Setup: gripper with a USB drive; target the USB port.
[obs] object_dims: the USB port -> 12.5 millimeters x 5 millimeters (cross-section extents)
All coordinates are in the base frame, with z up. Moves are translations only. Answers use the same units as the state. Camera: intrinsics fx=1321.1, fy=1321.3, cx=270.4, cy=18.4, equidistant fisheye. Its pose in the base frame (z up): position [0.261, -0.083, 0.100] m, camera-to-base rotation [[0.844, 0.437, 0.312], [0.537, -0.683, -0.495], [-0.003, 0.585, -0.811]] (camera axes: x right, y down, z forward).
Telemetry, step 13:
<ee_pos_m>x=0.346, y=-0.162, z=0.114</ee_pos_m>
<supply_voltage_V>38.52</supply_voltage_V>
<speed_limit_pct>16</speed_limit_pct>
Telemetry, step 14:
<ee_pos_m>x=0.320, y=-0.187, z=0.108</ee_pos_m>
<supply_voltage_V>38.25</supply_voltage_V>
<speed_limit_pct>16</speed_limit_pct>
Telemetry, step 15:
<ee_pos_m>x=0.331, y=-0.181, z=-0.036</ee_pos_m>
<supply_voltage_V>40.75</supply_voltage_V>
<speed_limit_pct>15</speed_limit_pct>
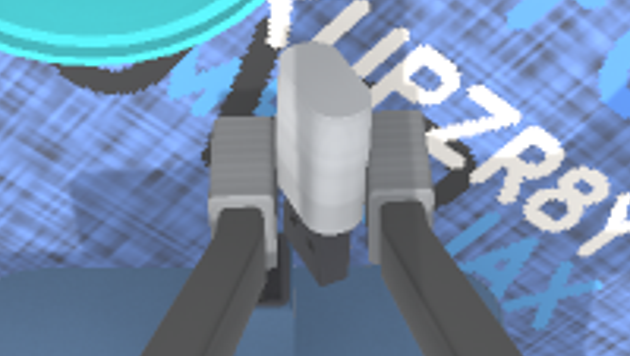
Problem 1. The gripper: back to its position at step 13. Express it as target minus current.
x=0.015, y=0.019, z=0.150
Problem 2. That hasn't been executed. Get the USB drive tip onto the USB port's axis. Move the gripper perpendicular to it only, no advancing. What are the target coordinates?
x=0.325, y=-0.185, z=-0.034
